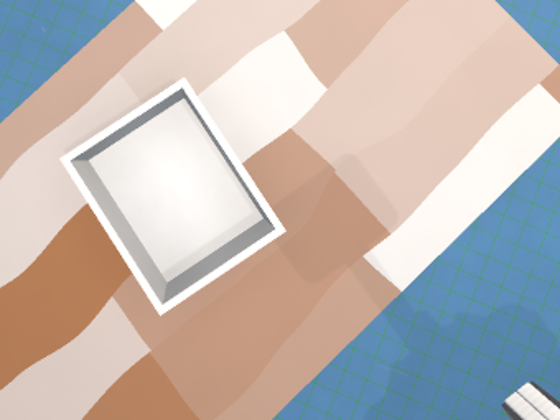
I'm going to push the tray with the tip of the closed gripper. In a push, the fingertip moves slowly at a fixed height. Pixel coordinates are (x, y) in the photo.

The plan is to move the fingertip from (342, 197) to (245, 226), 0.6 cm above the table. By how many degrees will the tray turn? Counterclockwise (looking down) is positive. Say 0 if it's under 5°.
-16
